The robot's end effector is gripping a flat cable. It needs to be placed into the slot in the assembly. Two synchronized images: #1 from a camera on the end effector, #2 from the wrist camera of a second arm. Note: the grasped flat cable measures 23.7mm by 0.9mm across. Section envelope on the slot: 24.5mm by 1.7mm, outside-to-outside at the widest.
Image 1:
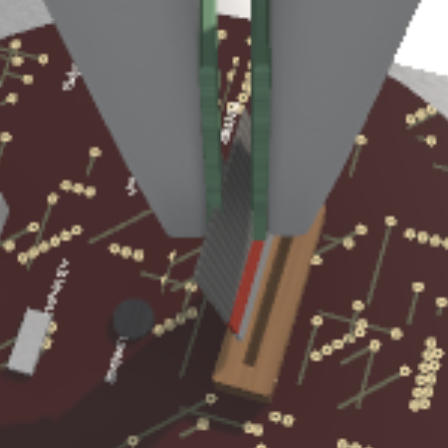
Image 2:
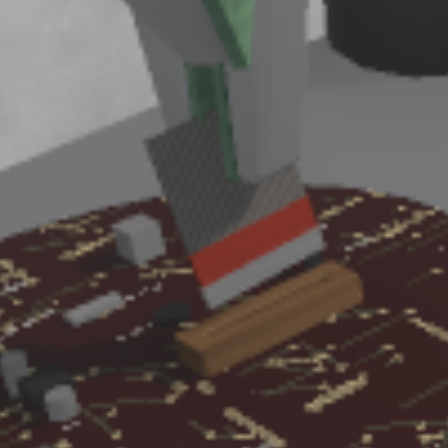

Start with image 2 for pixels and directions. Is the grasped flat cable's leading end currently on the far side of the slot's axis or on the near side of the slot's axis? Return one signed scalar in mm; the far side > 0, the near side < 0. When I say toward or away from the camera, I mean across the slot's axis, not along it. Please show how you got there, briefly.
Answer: Image 2: leading end at (268, 277), slot at (268, 304)
Image 1: leading end at (261, 267), slot at (269, 290)
Let g be the gap along the axis, d the offset away from image 2's camera, and s the offset to the right in image 2
s ≈ 1.0 mm
In image 2 it looks 4.5 mm out along the axis: 0.89 g + 0.45 d = 4.5
In image 1 it looks -1.1 mm across the axis (right is positive): -0.72 d + 0.7 s = -1.1
Solving: g = 3.8 mm, d = 2.5 mm
Answer: 2.5
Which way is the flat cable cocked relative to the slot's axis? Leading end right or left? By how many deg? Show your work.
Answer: Leading end at (268, 277)
30 mm back along its center line: (208, 115)
If it were straight, that would be at (231, 114)
The difference has a component of 23.2 px left
At about 6.23 px/mm, that's 23.2 / 6.23 = 3.7 mm
Its back end leans asin(3.7 / 30) = 7° that way, so its leading end points right
Answer: 7° right
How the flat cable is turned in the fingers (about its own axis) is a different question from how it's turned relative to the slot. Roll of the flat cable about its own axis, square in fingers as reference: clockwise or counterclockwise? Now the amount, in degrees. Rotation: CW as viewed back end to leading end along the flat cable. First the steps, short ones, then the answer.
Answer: Across its leading end, its midline runs from (210, 308) to (323, 246)
Square in the fingers, that would run from (222, 310) to (310, 245)
So it's rolled about 17° clockwise
Answer: 17° clockwise
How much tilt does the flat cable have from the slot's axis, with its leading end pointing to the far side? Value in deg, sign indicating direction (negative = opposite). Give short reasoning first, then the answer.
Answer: If it were straight, the flat cable would be seen about 64° from end-on
It's seen about 71° from end-on
Its back end leans 71 - 64 = 7° to the far side, so its leading end points to the near side
Answer: -7
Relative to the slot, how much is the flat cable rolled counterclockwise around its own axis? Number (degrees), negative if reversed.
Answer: 0
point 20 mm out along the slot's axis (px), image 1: (268, 243)
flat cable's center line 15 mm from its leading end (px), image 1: (242, 233)
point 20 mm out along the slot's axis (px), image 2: (244, 198)
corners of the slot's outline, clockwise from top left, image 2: (203, 332), (325, 274), (330, 277), (208, 335)
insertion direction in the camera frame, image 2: [0.13, 0.91, 0.40]
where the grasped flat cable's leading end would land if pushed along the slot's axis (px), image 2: (272, 296)
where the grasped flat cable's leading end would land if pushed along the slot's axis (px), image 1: (262, 276)
